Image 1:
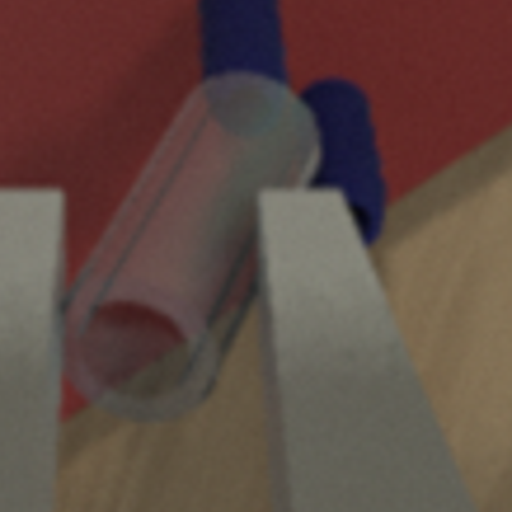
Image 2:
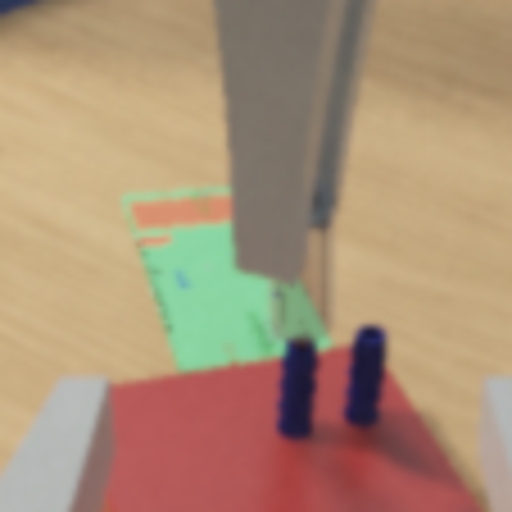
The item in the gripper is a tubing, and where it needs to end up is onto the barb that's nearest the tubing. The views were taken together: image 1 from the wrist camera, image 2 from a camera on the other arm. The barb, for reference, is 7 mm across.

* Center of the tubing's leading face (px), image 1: x=249, y=136
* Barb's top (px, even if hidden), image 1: x=247, y=106
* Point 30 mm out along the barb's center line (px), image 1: x=265, y=320
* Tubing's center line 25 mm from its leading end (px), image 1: x=154, y=312
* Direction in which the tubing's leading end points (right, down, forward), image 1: [0.29, -0.45, 0.84]
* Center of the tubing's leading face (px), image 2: x=302, y=320
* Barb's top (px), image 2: x=301, y=345
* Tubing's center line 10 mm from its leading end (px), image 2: x=301, y=282
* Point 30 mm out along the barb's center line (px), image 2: x=314, y=195
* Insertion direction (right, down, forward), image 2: [-0.06, 0.80, 0.59]
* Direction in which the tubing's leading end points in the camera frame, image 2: [0.03, 0.61, 0.79]
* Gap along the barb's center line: 5.2 mm
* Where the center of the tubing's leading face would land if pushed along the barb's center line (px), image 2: x=300, y=344
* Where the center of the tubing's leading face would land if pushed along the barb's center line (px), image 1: x=247, y=104

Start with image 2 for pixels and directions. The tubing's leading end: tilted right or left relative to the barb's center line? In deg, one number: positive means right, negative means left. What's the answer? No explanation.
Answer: 4

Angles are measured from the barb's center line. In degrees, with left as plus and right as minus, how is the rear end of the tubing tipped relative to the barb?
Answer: +4°

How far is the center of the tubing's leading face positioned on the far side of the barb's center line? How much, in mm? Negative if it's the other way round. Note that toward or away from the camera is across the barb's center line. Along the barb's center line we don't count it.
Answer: 0.0

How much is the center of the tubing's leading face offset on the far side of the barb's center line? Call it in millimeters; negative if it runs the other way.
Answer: 0.0

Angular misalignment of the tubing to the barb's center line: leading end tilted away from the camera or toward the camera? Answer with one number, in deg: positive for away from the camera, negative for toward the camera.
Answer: 16

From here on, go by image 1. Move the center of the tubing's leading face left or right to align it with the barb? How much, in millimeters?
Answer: 0.0 mm
